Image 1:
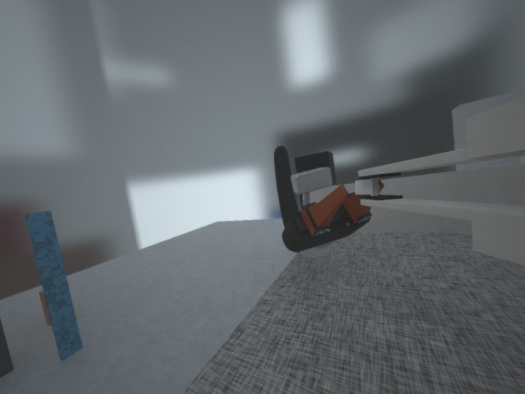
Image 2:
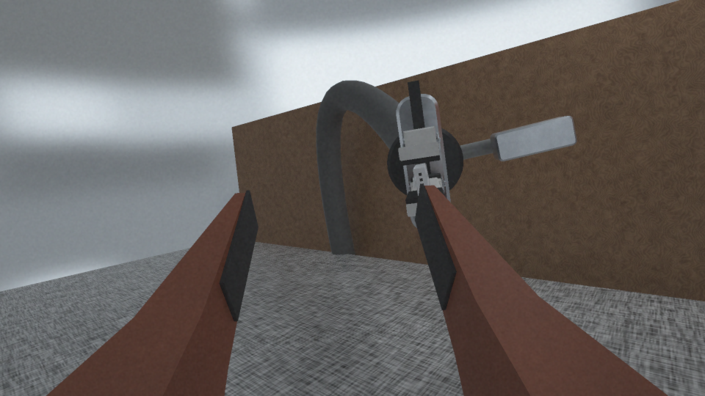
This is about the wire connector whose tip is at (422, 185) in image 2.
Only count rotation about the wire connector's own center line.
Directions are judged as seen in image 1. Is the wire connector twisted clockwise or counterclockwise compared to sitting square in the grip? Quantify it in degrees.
clockwise, 3.6 degrees
